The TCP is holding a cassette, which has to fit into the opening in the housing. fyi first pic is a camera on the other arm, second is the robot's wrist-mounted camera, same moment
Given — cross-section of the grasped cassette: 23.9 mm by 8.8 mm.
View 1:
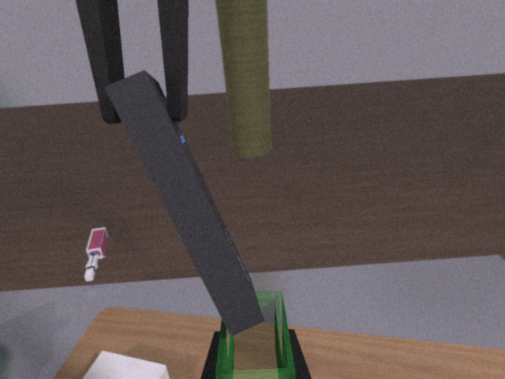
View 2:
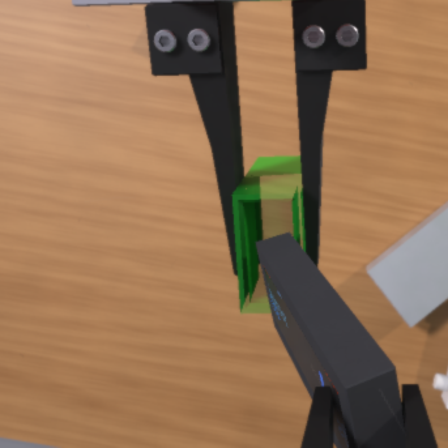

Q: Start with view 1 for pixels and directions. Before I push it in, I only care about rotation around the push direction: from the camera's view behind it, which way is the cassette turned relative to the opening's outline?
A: Counterclockwise

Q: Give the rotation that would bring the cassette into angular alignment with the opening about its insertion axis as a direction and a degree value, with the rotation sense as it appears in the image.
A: clockwise 8 deg

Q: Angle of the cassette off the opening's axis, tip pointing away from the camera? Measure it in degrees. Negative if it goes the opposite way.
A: -2

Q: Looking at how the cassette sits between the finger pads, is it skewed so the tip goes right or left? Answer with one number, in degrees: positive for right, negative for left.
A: 22

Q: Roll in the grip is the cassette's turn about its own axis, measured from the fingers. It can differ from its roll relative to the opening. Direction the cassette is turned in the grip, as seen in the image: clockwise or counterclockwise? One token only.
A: counterclockwise

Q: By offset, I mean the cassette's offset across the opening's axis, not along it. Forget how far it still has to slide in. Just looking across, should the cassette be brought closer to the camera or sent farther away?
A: closer

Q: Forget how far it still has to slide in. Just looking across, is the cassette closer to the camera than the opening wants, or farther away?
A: farther away

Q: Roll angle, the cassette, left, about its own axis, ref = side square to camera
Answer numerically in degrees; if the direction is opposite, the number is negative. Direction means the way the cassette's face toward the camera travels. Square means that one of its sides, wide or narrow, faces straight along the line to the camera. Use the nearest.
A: 6

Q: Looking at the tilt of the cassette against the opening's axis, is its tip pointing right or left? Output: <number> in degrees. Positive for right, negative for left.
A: 22

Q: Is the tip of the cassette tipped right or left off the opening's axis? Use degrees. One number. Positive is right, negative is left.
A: 22

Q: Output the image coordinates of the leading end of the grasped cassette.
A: (242, 304)

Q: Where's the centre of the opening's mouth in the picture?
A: (254, 325)

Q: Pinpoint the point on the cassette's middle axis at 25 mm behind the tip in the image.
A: (203, 224)

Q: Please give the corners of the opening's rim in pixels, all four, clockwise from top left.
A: (232, 296), (274, 295), (283, 364), (227, 366)

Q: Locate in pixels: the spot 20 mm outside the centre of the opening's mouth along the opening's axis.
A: (252, 254)

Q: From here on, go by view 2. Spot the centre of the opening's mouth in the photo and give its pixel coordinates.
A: (269, 254)

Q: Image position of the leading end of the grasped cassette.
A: (281, 279)

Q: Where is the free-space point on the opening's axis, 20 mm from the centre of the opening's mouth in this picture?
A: (257, 289)

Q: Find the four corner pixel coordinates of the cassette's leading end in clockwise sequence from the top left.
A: (255, 241), (289, 231), (306, 314), (274, 325)

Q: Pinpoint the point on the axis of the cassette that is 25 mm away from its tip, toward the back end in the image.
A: (311, 327)

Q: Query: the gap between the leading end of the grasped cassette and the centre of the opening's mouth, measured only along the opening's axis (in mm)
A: 2.6 mm

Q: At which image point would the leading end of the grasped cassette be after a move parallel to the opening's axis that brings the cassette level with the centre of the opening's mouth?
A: (282, 274)

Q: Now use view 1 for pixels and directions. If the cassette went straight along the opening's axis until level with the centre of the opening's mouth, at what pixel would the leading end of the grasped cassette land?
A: (242, 312)
